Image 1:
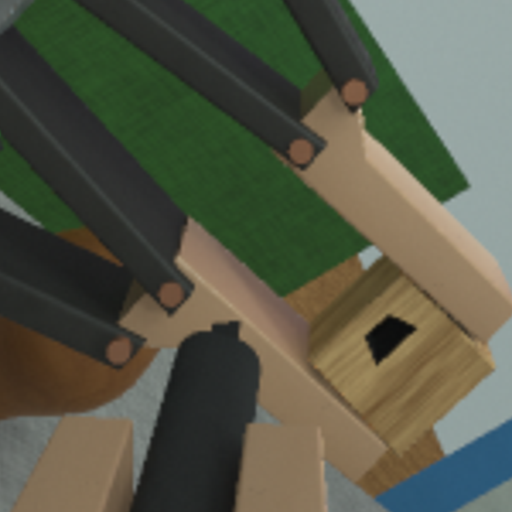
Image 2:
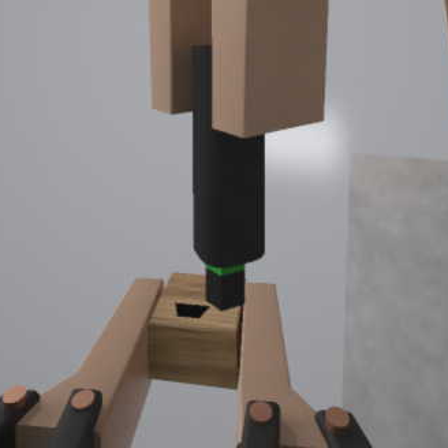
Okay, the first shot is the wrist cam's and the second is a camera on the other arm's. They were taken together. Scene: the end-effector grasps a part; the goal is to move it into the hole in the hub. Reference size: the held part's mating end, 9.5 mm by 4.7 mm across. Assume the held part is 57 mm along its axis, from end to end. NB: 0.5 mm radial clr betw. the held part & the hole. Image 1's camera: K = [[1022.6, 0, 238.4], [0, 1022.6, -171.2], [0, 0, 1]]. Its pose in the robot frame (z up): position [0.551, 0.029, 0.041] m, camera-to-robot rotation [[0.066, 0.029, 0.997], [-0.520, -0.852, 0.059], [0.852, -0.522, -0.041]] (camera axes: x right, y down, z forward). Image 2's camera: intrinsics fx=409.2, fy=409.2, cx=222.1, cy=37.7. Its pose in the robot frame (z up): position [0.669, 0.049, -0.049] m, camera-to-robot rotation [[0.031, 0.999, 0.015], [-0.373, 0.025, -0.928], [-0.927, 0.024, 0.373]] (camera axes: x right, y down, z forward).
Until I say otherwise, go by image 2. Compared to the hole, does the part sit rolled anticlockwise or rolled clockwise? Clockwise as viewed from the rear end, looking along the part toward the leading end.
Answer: Anticlockwise

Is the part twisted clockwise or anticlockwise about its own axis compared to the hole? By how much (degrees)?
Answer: Anticlockwise, 33°

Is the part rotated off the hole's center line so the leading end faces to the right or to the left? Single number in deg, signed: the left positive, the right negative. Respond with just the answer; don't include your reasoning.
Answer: 1

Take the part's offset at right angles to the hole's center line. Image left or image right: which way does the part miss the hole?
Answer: Image right

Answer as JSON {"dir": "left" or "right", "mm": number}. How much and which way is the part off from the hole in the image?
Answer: {"dir": "right", "mm": 9.8}

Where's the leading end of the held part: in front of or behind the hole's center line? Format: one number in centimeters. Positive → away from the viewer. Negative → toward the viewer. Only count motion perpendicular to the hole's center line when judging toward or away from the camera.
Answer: -2.90

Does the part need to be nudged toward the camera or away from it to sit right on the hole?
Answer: Away from it
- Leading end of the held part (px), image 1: (222, 342)
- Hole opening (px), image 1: (386, 336)
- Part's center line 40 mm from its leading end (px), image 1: (191, 488)
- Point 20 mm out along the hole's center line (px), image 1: (394, 391)
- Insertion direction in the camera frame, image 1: [0.08, 0.02, 1.00]
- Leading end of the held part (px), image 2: (229, 301)
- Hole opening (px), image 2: (190, 310)
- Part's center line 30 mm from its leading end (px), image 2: (228, 168)
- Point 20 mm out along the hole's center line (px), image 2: (189, 243)
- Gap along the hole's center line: 2.16 cm
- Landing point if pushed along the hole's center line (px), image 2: (230, 397)
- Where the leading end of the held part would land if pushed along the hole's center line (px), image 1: (233, 288)
